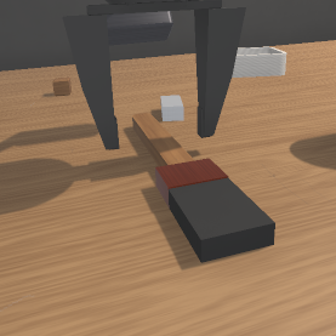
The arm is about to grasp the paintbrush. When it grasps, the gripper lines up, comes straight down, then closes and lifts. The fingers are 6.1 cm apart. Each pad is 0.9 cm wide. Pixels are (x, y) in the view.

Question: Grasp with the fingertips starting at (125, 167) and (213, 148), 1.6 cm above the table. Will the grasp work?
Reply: No
